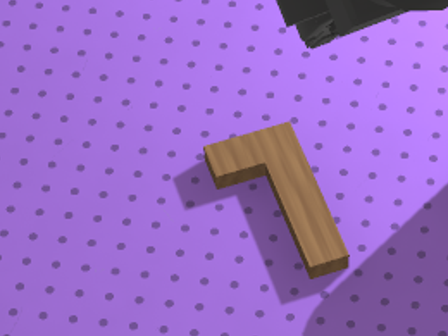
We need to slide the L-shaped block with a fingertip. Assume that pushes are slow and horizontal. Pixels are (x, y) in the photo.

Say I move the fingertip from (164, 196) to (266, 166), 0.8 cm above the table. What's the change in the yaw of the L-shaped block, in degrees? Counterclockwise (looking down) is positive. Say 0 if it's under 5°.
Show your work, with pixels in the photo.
In the photo, it goes mostly right.
The center of mass is at (284, 189).
The push's line passes above the center of mass.
Pushing right, above the center of mass, turns it clockwise.
Answer: -26
